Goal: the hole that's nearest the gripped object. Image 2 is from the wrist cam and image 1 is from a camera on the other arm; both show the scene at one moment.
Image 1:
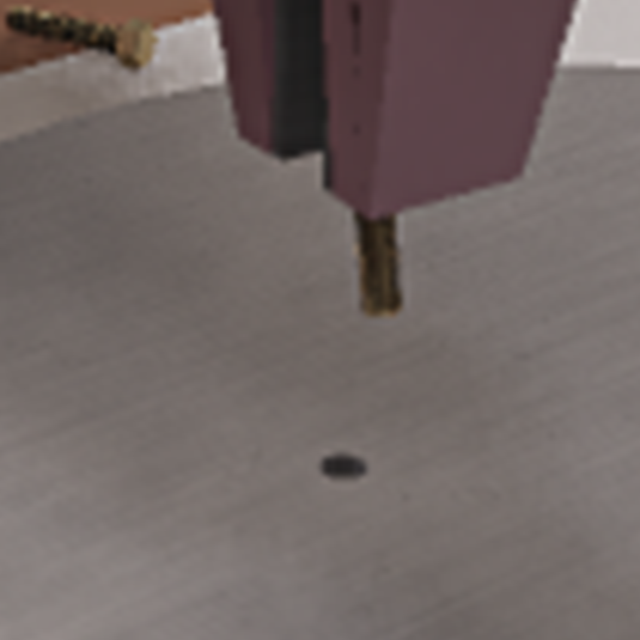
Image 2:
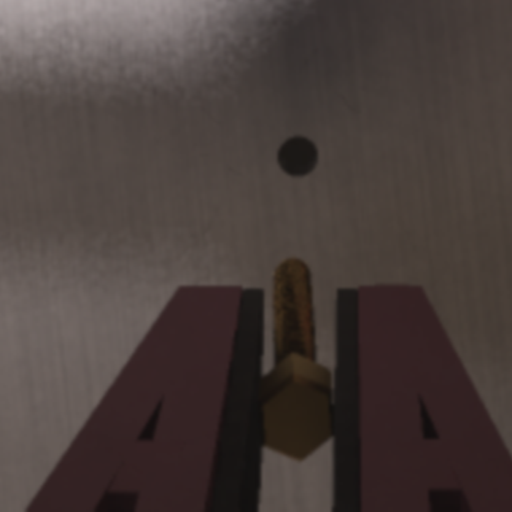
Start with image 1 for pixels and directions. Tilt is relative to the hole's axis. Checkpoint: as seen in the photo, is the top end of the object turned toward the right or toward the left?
left

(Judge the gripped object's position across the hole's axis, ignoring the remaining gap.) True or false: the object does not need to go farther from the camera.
True

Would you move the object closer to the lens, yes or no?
Yes

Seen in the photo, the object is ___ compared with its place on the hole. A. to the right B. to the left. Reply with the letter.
A

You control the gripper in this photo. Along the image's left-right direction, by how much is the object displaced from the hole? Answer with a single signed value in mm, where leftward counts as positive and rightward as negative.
-2.3 mm
